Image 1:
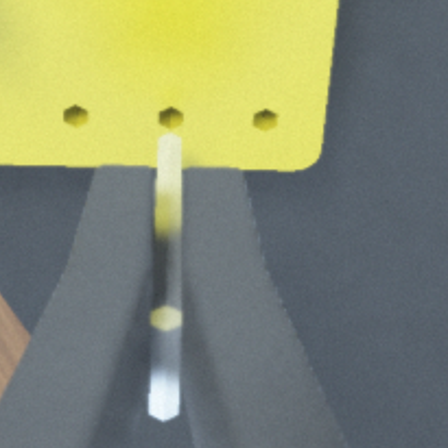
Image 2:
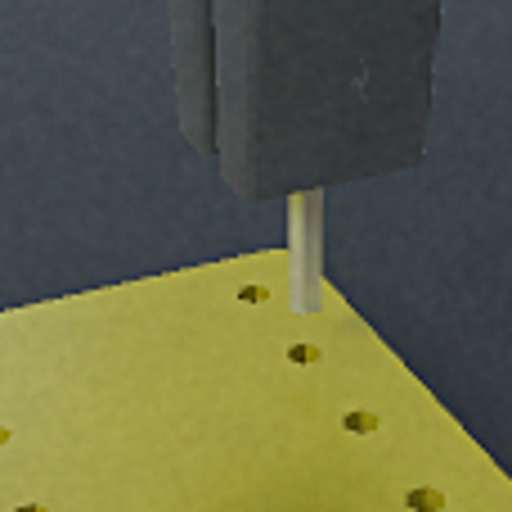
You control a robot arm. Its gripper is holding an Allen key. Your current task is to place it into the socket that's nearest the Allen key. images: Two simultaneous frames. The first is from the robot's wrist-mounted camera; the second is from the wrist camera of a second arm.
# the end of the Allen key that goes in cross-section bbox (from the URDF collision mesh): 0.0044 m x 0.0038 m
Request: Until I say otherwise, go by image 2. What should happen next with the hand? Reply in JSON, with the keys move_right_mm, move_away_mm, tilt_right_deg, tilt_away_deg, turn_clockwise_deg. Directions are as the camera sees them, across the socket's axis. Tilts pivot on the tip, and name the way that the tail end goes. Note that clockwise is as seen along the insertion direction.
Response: {"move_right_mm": -0.2, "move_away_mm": -0.1, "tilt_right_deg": 0, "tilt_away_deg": 0, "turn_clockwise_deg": 0}
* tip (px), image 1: (170, 142)
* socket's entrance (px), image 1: (170, 118)
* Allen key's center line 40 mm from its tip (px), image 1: (166, 324)
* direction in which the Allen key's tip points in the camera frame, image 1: [0.01, -0.50, 0.86]
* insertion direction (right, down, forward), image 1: [0.01, -0.50, 0.86]
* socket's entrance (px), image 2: (304, 353)
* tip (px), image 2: (305, 308)
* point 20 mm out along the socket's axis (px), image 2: (304, 212)
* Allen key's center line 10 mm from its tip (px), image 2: (305, 236)
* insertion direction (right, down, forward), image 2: [-0.02, 0.79, 0.62]
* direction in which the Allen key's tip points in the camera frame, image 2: [-0.02, 0.79, 0.62]
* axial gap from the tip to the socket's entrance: 6.7 mm
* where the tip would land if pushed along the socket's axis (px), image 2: (305, 353)
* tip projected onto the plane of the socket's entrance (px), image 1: (170, 119)
